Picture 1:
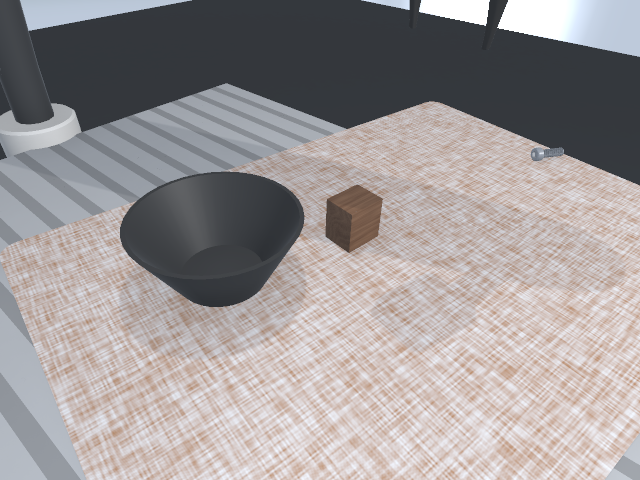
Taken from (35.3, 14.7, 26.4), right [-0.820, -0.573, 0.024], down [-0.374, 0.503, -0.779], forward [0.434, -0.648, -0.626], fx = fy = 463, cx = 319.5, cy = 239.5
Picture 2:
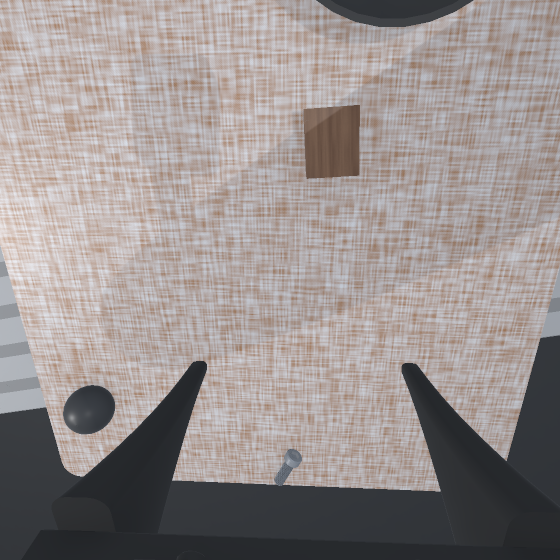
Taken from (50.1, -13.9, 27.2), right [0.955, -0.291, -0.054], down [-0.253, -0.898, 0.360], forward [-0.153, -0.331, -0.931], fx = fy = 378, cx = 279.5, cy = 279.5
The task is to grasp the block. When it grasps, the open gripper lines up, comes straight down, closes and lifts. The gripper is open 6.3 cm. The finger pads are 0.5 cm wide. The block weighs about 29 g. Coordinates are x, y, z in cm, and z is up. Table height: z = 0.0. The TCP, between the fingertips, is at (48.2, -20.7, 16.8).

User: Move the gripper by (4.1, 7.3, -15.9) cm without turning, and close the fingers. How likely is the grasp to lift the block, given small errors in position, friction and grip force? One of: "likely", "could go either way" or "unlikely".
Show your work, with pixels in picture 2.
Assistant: Open fingertips: (283, 116) and (383, 113)
Their height above the table: 0.9 cm
Way in: clear.
The fingers overlap it by 3.2 cm from their tips.
Width at the pads: 3.0 cm
Once gripped, the pads press on it head-on.
Weight: about 29 g
Center of mass: (329, 142), 1.7 cm horizontally from the middle of where it's gripped
The pads can hold that.
Answer: likely

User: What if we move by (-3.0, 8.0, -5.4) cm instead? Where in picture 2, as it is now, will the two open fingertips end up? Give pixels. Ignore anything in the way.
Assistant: (100, 143) and (255, 139)

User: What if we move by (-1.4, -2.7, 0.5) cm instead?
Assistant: (192, 448) and (377, 452)
